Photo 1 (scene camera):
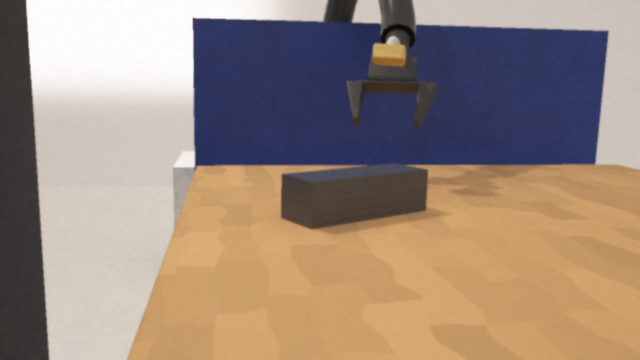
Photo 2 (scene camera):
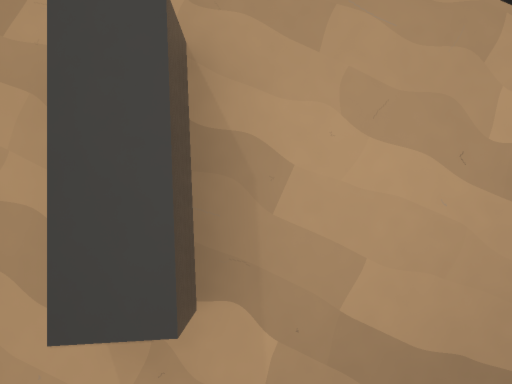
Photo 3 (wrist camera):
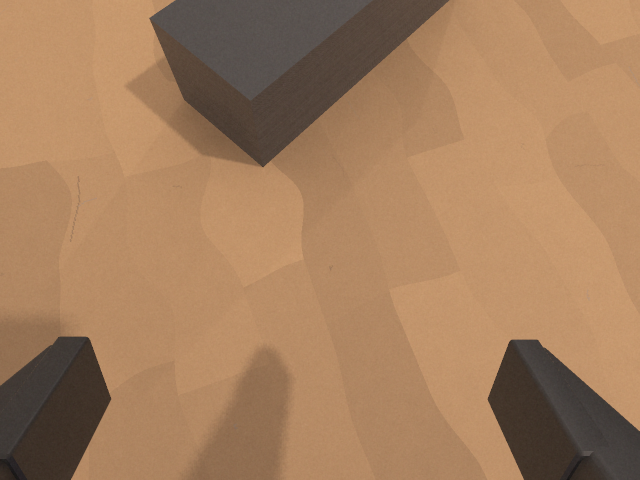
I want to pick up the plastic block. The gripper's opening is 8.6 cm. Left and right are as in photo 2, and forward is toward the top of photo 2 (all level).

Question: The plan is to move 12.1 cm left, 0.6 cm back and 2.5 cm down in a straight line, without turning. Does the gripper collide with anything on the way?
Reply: No
